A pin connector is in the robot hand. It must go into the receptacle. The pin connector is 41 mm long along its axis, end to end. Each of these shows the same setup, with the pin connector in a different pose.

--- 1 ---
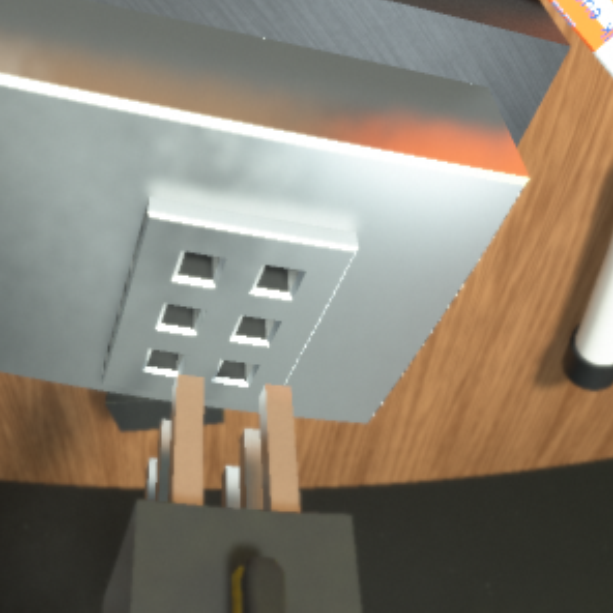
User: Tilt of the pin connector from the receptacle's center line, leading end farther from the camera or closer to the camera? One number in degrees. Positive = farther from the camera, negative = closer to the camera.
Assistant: 0
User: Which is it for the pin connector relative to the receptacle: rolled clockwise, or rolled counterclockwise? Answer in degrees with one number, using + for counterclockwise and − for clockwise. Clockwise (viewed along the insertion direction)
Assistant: 2
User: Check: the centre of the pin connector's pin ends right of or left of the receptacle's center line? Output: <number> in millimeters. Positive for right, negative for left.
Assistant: -0.8
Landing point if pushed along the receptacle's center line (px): (213, 340)

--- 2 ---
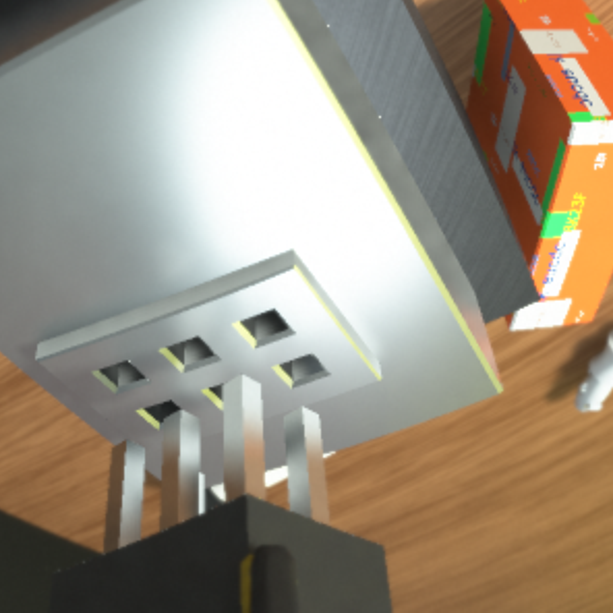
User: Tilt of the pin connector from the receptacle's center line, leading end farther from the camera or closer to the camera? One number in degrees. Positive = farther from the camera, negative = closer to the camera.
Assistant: 0
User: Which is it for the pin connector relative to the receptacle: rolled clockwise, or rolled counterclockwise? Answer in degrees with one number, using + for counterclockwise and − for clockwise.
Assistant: 16
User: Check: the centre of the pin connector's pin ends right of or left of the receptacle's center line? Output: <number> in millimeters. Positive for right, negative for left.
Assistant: 0.2
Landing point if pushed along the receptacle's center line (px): (212, 390)

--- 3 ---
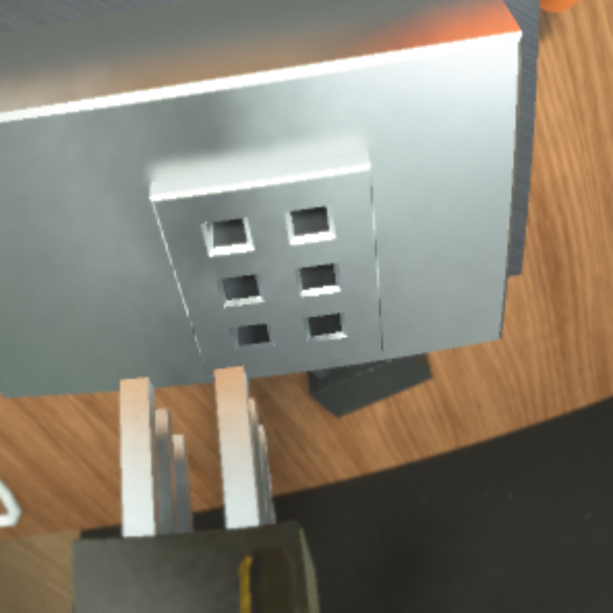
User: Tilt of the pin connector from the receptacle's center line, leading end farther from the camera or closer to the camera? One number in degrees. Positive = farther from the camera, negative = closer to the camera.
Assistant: -13
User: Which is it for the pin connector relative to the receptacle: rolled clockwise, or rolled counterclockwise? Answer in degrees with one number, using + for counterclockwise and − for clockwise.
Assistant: -1
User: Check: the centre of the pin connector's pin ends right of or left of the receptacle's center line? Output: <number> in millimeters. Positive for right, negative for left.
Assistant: -12.3
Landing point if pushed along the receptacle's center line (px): (200, 300)

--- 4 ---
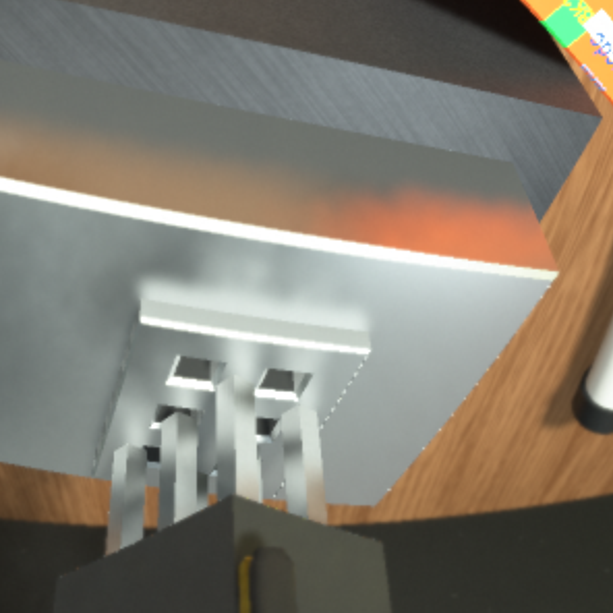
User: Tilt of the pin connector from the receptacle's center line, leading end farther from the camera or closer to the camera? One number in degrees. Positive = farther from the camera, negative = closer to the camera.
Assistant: 0
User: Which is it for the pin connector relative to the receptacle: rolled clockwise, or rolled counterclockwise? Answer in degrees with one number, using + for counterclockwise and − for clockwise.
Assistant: -26
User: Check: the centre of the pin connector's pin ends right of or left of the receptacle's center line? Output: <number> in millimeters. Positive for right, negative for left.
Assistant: -0.8
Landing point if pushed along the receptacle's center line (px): (212, 433)

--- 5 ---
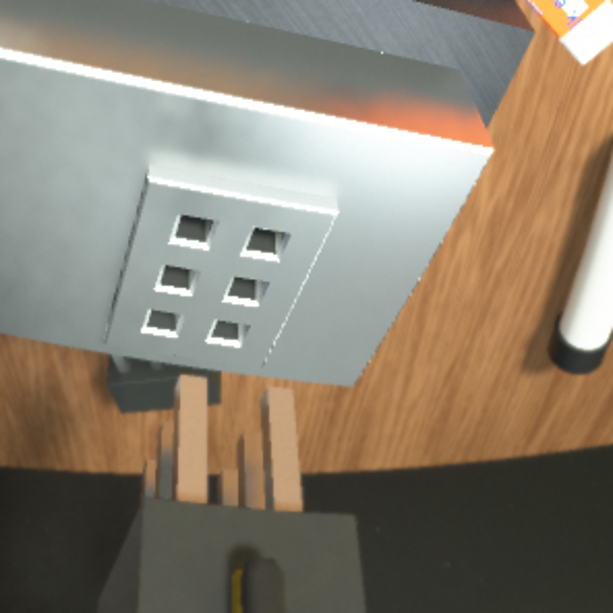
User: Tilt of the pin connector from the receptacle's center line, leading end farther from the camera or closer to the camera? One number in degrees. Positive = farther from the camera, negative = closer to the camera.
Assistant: 0
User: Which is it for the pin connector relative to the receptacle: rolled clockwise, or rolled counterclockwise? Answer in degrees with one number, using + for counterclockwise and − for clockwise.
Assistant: 0
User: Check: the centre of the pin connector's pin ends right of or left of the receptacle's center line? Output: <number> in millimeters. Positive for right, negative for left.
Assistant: 0.0
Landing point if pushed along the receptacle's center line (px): (212, 286)

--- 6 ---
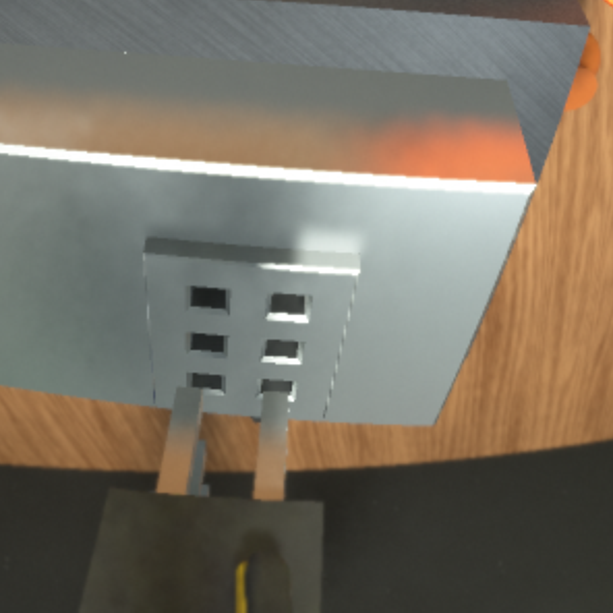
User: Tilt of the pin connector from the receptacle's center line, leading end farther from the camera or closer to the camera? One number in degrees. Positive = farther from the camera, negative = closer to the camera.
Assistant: 10
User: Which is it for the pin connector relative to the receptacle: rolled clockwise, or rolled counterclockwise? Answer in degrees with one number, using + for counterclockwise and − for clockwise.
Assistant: 4
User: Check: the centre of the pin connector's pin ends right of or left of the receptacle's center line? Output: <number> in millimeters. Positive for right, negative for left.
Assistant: 0.0
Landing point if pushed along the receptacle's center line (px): (243, 359)

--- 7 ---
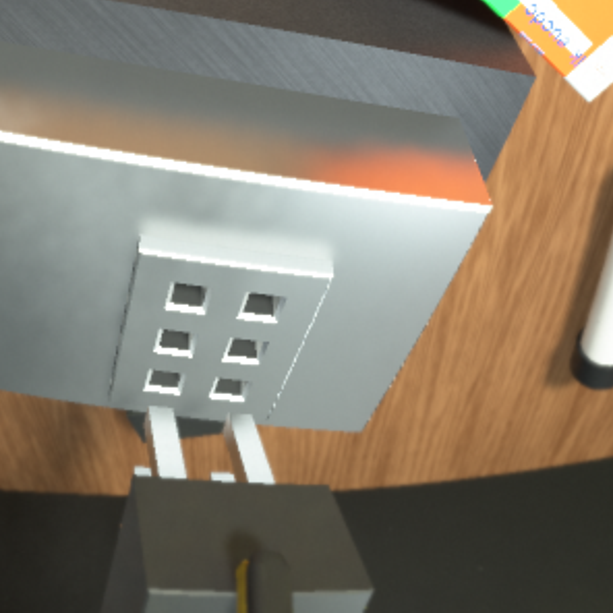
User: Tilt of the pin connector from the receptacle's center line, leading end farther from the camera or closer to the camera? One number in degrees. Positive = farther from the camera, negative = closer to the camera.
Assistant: 20
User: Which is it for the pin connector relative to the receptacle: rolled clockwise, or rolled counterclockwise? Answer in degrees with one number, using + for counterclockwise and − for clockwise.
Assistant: -3
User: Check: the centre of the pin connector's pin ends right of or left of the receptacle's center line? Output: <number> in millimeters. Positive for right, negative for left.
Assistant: -4.3
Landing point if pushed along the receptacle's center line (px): (185, 359)

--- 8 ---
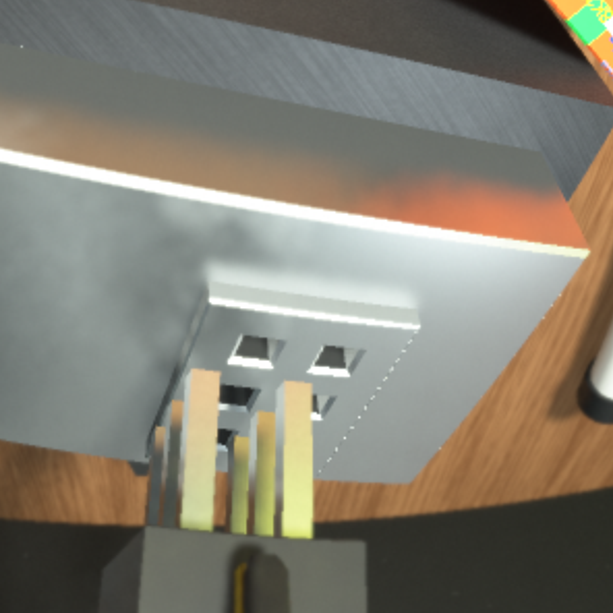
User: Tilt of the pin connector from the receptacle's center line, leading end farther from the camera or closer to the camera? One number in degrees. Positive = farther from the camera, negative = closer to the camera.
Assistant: -13
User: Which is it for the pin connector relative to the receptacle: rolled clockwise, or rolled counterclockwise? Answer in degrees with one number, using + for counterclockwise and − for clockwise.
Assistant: 0
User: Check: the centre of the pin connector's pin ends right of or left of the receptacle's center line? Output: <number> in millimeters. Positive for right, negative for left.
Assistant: -6.9
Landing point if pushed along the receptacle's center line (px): (223, 373)
